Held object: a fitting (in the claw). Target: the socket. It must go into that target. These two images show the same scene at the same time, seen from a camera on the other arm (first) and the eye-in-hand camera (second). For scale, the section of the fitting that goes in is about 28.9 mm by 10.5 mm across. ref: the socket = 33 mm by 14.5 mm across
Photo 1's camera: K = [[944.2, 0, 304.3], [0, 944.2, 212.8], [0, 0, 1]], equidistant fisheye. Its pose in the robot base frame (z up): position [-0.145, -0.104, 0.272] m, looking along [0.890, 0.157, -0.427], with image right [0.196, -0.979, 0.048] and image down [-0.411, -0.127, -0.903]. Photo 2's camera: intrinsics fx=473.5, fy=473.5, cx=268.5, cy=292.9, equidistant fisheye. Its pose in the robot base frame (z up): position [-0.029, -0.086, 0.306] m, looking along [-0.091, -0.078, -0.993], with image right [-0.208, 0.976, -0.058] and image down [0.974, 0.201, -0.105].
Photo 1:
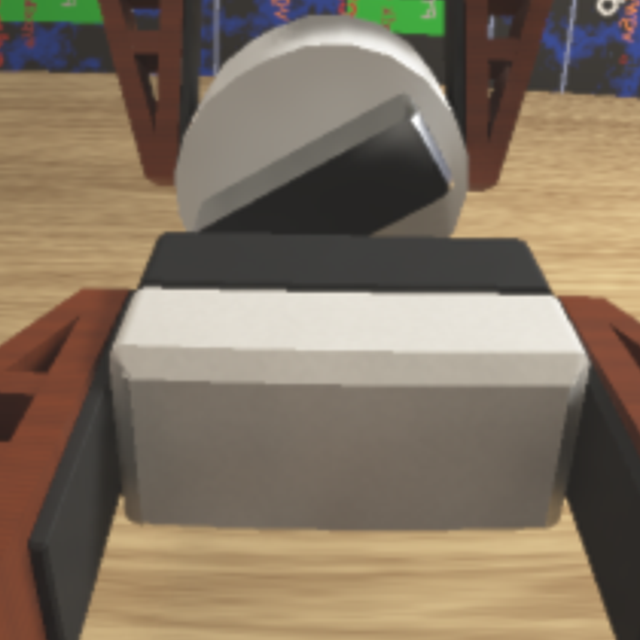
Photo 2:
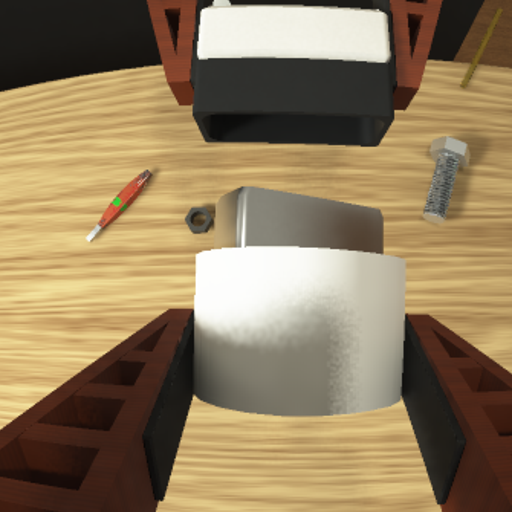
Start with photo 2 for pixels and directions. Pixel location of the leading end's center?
(303, 202)
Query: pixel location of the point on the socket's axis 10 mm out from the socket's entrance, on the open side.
(292, 179)
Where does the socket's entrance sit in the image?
(292, 129)
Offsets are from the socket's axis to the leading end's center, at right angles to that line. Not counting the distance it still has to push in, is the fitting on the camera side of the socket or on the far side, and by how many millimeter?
On the camera side, 4.8 mm.
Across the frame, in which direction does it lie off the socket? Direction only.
right
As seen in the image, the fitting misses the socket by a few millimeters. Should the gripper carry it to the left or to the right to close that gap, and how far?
To the left, 2.1 mm
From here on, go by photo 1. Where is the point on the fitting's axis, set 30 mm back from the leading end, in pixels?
(321, 137)
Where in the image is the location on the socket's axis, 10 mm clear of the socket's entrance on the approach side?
(339, 274)
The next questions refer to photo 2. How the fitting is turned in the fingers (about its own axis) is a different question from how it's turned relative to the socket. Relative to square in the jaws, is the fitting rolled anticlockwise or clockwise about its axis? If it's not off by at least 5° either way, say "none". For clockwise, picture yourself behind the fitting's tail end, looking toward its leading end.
Clockwise
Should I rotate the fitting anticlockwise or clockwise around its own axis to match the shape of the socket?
Anticlockwise
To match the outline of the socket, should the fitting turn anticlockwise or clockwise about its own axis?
Anticlockwise
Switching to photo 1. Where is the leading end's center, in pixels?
(321, 213)
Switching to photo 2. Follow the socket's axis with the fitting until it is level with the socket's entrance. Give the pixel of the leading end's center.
(304, 119)
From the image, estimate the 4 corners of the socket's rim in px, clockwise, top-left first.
(199, 114), (387, 118), (372, 145), (210, 141)
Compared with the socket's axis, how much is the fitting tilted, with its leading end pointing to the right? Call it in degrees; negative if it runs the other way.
0
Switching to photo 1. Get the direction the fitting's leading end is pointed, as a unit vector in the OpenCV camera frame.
[-0.02, 0.35, -0.94]
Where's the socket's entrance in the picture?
(341, 316)
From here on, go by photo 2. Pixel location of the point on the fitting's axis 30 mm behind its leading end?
(298, 379)
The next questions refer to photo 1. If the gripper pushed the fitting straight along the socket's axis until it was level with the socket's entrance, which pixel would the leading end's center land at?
(322, 270)
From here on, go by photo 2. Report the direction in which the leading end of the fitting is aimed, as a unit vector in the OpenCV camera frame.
[0.03, -1.00, 0.02]
